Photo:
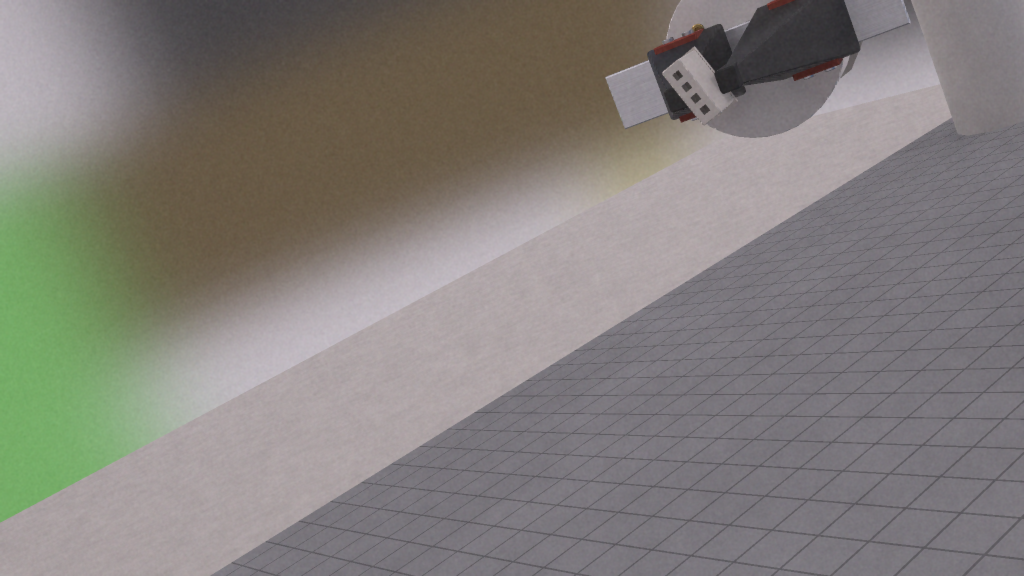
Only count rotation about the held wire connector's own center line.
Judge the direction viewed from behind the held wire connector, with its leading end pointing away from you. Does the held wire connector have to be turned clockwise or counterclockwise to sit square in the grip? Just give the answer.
Counterclockwise
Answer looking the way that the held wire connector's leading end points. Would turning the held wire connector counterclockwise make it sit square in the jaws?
Yes
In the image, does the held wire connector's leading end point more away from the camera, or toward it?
Toward
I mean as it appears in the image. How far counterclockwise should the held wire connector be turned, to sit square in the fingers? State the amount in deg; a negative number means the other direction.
-19
